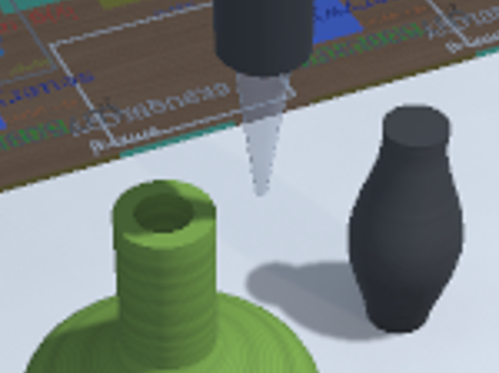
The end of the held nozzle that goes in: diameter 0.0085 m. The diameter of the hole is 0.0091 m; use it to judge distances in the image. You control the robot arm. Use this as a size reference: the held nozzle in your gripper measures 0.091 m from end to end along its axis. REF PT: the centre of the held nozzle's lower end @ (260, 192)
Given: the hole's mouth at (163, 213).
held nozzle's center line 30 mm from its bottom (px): (264, 16)
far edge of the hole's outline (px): (164, 193)
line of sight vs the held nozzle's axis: 51°
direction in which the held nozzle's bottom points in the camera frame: [-0.01, 0.64, 0.77]
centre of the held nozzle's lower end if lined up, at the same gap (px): (163, 190)
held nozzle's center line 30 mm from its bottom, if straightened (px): (264, 16)
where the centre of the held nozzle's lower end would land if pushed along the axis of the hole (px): (260, 215)
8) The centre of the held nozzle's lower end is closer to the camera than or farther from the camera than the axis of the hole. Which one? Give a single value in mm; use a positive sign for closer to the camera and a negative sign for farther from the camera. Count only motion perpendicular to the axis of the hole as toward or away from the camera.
1
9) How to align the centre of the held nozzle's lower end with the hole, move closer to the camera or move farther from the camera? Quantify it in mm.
farther, 1 mm
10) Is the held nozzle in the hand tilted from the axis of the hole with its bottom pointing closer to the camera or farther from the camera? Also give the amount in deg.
0°
